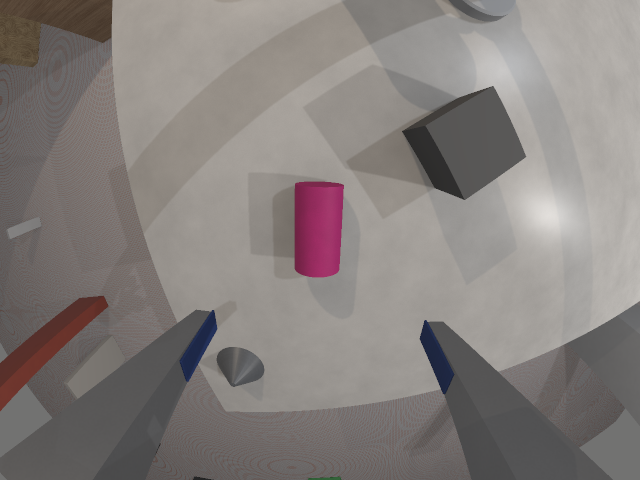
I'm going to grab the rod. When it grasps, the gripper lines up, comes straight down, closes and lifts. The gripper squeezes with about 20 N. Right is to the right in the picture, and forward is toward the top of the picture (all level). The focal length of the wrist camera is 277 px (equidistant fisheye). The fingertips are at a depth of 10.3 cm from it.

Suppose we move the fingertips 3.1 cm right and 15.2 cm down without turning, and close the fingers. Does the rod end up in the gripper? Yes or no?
No
